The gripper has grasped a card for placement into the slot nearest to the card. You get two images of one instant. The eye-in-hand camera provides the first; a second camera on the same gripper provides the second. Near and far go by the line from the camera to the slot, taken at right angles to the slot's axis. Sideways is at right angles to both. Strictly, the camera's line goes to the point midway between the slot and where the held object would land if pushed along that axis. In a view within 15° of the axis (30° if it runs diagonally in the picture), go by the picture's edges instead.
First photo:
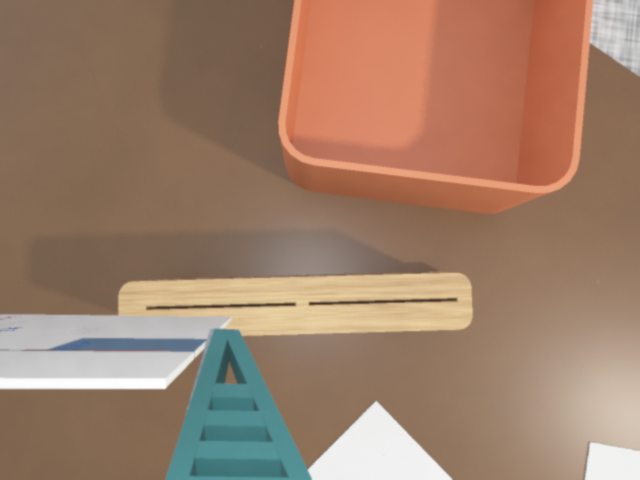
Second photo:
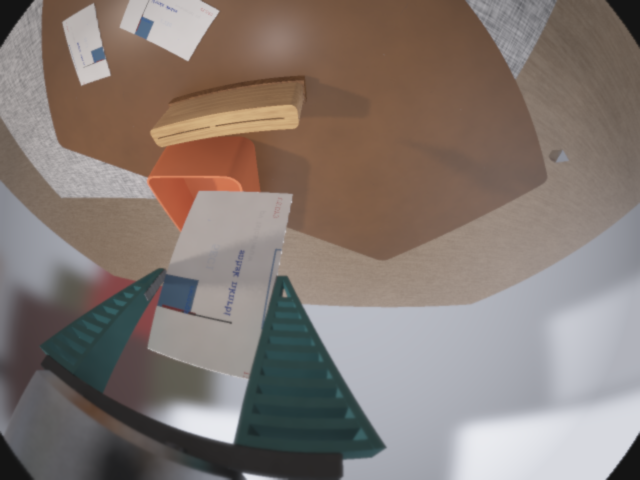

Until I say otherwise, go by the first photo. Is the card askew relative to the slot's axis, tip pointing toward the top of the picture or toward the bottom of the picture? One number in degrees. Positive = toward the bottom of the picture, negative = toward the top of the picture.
-1
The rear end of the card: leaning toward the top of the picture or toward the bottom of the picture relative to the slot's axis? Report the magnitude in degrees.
Down, 1°
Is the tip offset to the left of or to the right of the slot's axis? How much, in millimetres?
Left, 13.9 mm
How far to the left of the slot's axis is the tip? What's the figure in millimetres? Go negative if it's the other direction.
13.9
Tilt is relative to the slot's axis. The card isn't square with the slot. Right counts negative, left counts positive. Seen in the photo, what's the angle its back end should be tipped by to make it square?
4°
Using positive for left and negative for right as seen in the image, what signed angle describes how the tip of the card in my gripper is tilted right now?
4°
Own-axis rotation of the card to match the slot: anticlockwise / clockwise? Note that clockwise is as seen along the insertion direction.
Anticlockwise
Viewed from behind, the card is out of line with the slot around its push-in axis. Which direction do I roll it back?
Counterclockwise
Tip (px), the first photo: (119, 317)
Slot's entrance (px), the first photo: (220, 306)
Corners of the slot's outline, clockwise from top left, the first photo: (148, 306), (292, 302), (292, 305), (148, 309)
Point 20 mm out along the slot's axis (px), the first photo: (211, 308)
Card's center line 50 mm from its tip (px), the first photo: (32, 340)
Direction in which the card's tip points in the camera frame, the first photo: [-0.08, 0.06, 0.99]
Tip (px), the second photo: (242, 191)
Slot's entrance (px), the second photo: (248, 121)
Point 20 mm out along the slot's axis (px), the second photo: (240, 137)
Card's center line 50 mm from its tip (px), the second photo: (214, 283)
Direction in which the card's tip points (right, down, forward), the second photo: [0.09, -0.87, 0.48]
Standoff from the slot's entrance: 68.7 mm
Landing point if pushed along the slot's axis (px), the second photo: (266, 119)
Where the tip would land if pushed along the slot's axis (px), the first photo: (182, 306)
